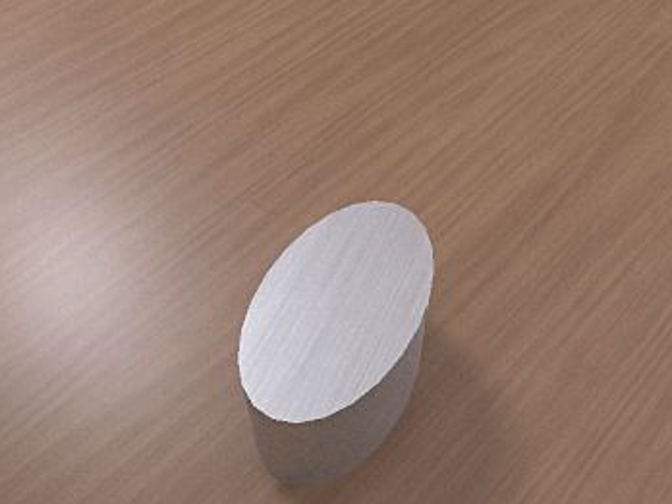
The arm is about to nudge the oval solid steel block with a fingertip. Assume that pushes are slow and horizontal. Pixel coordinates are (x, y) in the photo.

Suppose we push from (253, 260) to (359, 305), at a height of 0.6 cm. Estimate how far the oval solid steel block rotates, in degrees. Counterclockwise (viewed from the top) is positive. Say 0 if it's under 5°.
-38
